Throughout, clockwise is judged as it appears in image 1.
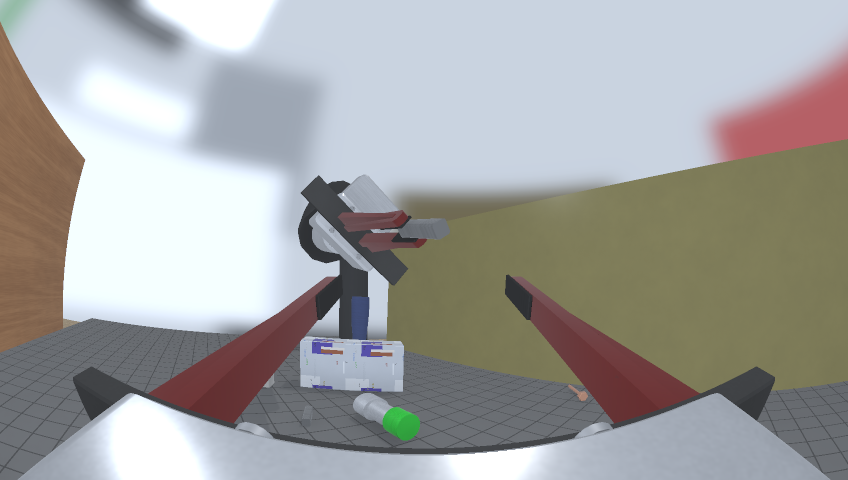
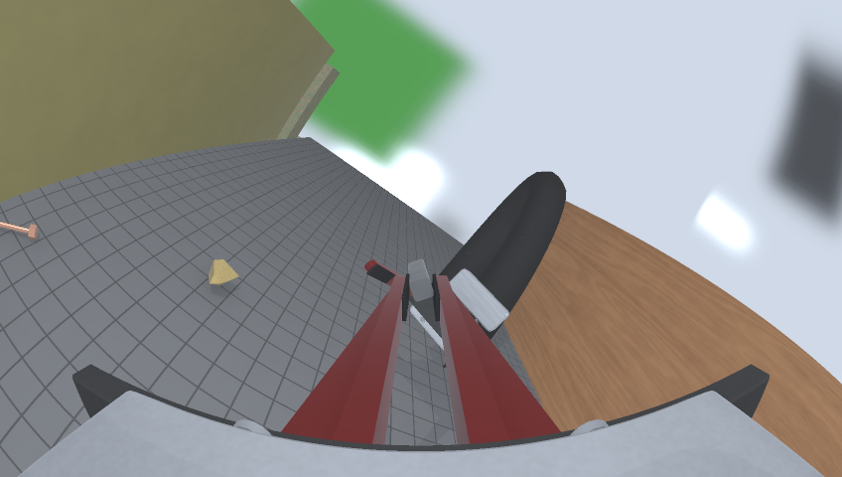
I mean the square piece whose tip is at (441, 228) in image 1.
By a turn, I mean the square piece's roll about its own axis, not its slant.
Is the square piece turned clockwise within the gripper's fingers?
Yes

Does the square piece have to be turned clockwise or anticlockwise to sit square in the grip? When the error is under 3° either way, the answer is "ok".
Anticlockwise
